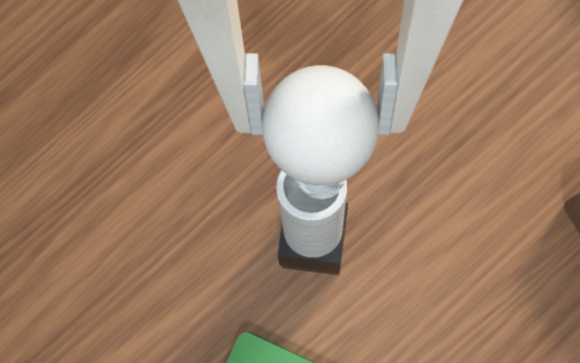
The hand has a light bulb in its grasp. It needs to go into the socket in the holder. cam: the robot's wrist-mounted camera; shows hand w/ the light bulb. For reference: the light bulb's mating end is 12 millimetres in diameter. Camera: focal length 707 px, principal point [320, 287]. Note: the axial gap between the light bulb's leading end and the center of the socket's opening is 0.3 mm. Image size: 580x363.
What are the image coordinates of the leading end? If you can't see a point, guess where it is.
[320, 175]
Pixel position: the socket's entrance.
[311, 185]
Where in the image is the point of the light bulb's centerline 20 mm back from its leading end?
[320, 138]
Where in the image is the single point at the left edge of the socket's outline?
[283, 186]
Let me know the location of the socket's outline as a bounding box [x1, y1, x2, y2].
[283, 159, 340, 212]
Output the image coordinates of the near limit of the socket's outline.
[312, 212]
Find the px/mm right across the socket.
4.4
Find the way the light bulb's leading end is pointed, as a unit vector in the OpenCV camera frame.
[0.00, 0.20, 0.98]
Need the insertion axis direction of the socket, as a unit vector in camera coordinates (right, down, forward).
[0.00, 0.22, 0.98]
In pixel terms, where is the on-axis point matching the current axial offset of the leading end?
[311, 185]
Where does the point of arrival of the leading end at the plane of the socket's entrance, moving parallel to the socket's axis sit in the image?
[320, 175]
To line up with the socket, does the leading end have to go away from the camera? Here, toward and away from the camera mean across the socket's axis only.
no
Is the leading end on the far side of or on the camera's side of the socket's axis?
far side
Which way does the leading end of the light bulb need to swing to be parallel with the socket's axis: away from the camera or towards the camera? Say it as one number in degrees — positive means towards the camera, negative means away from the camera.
1.1
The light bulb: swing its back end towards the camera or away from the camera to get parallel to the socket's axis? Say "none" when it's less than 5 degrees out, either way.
none
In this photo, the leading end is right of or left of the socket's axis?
right
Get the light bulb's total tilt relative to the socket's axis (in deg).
1.1
